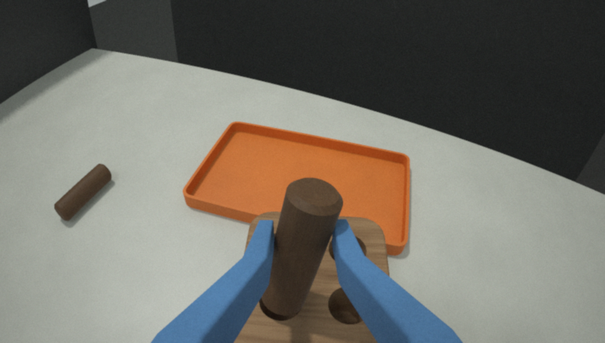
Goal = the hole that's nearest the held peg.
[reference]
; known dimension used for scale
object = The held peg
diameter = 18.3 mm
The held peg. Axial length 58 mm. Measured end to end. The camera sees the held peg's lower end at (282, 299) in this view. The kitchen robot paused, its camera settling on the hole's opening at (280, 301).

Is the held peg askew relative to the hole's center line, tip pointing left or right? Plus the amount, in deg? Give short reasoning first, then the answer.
Tip at (282, 299)
50 mm back along its center line: (310, 210)
If it were straight, that would be at (282, 227)
The difference has a component of 28.6 px right
At about 3.23 px/mm, that's 28.6 / 3.23 = 8.9 mm
Its upper end leans asin(8.9 / 50) = 10° that way, so its tip points left
So: 10 degrees left
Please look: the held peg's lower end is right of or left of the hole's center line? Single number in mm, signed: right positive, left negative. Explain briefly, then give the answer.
Tip at (282, 299), hole at (280, 301)
Gap along the axis ≈ 2.7 mm
Pushed straight in, it lands at (282, 302)
Its miss has a component of 1.5 px right
Scale that way ≈ 2.35 px/mm
Offset = 1.5 / 2.35 = 0.6 mm
So: +0.6
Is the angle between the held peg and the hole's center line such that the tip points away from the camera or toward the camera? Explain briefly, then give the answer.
If it were straight, the held peg would be seen about 26° from end-on
It's seen about 36° from end-on
Its upper end leans 36 - 26 = 10° away from the camera, so its tip points toward the camera
So: Toward
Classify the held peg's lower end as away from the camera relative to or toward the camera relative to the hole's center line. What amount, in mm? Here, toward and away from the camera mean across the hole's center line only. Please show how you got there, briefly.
Tip at (282, 299), hole at (280, 301)
Gap along the axis ≈ 2.7 mm
Pushed straight in, it lands at (282, 302)
Its miss has a component of 1.4 px toward the camera
Scale that way ≈ 2.08 px/mm
Offset = 1.4 / 2.08 = 0.7 mm
So: 0.7 mm toward
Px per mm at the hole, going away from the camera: 2.1
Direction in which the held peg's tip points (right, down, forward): [-0.22, 0.82, 0.53]
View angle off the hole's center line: 25 degrees
